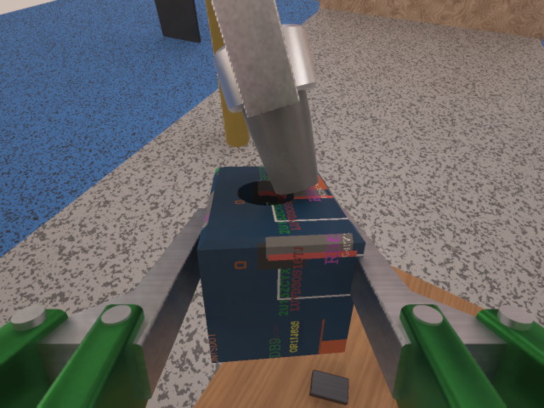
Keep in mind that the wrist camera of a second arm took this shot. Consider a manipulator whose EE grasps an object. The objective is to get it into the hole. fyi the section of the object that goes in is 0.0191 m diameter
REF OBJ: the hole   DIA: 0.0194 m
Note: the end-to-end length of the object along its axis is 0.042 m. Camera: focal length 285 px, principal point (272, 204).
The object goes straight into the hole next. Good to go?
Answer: No. Tilt the object's rear end 17.4° to the right and 9.2° nearer to the camera, pivoting on its tip. Shift the object 9.5 mm to the left. Then push it straight in.

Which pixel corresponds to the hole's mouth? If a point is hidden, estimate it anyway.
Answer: (266, 191)

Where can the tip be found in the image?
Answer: (296, 186)

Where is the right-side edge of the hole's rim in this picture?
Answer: (296, 192)

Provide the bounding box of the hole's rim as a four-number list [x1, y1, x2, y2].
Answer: [237, 180, 296, 205]

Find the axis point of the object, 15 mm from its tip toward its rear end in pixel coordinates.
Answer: (284, 139)

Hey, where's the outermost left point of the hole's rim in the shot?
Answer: (237, 191)

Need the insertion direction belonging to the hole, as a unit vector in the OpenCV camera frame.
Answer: [-0.01, 0.89, 0.45]

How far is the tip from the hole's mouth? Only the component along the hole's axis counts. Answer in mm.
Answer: 2.5 mm

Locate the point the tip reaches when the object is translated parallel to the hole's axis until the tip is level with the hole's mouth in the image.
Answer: (296, 193)

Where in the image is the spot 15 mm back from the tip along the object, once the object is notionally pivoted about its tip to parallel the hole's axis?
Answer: (299, 139)
